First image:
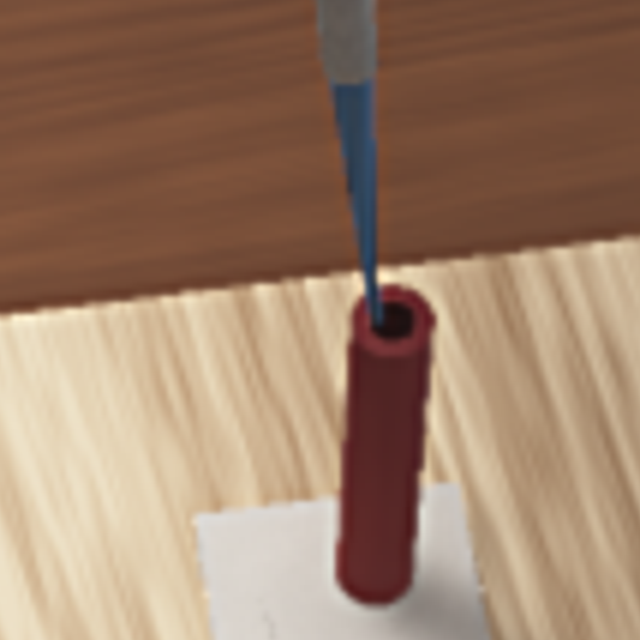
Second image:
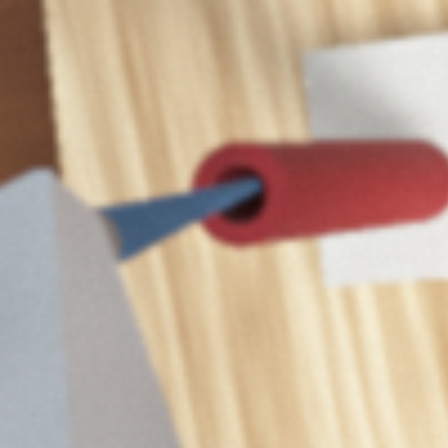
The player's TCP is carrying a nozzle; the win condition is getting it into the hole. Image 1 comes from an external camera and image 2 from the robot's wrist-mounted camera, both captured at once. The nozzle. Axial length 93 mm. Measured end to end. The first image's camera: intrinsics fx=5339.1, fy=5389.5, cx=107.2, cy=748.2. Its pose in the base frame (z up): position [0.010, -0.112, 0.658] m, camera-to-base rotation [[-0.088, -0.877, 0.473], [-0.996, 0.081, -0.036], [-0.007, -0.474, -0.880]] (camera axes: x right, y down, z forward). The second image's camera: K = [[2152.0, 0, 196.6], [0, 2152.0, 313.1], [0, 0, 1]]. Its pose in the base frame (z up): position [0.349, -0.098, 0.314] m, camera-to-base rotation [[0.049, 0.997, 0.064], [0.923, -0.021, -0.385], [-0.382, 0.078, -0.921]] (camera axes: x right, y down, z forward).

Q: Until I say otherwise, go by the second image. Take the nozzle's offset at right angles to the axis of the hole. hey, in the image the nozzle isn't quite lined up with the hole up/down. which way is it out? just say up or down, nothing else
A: up

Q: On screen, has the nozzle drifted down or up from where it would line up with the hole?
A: Up

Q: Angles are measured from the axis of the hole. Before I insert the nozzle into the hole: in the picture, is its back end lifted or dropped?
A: Dropped

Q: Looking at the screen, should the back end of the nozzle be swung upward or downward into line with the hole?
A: upward

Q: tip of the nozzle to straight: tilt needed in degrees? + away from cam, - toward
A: -5°

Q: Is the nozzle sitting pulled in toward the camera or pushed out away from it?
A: Pulled in toward the camera, 2.3 mm.
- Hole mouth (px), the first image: [392, 320]
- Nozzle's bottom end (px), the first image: [374, 321]
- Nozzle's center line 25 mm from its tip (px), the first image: [362, 189]
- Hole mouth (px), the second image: [239, 194]
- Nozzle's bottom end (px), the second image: [255, 184]
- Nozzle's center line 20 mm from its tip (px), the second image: [192, 206]
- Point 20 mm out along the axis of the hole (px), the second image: [155, 200]
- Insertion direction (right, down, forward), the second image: [0.38, -0.08, 0.92]
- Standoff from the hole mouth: 1.6 mm
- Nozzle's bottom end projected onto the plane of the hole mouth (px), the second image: [261, 184]
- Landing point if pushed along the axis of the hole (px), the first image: [374, 328]
